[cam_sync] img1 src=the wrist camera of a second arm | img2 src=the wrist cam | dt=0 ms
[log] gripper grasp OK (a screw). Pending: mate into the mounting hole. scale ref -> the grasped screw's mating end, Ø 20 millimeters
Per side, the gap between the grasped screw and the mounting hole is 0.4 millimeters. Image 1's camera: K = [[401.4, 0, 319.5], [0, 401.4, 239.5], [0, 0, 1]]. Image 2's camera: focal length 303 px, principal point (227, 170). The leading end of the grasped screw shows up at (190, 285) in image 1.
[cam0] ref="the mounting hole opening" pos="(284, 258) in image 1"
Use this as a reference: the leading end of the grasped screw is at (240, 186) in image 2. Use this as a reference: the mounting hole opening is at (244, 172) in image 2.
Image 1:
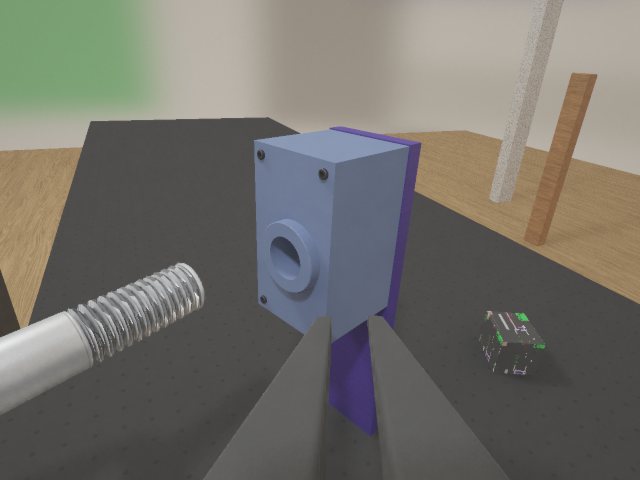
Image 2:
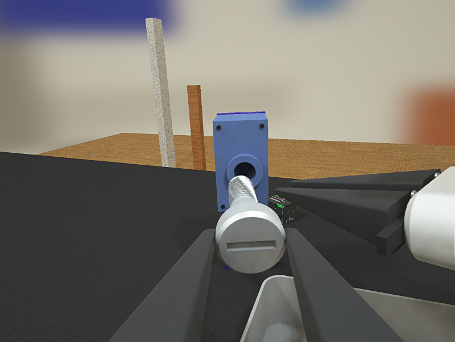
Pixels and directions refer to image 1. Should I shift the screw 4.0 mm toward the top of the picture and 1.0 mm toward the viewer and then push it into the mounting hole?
No. That move goes the wrong way. Swing the screw's rear end 4° toward the top of the picture and 3° away from the viewer, pivoting on its tip. Shift the screw 4.0 mm toward the bottom of the picture and 1.0 mm toward the viewer. Then slide it straight in.
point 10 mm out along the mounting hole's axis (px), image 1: (267, 265)
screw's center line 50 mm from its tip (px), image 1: (45, 354)
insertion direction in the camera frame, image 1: [0.70, -0.28, 0.66]
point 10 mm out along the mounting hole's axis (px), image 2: (244, 176)
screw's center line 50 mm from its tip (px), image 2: (245, 215)
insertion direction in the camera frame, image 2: [0.06, -0.30, 0.95]
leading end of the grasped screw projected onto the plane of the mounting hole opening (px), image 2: (241, 170)
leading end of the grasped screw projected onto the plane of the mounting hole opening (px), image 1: (280, 250)
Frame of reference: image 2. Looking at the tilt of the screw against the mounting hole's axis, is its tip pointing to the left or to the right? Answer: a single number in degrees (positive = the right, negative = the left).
-5
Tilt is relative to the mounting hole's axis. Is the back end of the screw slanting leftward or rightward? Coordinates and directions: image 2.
It slants rightward.
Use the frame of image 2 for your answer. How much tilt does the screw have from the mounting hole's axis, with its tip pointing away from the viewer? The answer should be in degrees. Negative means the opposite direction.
-1
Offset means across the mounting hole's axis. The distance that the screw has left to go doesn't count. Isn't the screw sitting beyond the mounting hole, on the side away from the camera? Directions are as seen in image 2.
No
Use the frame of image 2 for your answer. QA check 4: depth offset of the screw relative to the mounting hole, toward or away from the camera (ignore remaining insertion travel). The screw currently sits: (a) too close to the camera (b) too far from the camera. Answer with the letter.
a
